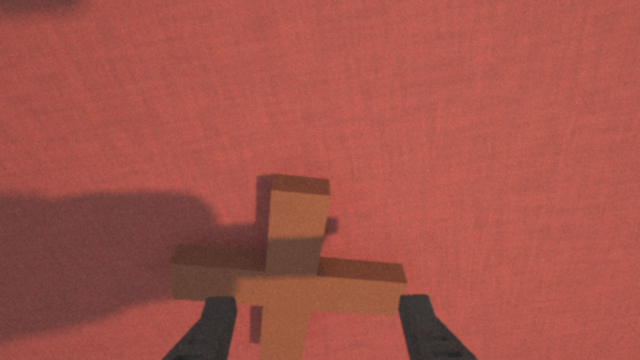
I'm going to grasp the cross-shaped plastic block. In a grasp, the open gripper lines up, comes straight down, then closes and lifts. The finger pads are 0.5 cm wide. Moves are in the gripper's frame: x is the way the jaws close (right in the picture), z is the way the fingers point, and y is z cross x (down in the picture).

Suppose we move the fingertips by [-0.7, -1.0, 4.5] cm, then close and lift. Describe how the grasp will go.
It's held firmly, and lifts cleanly.
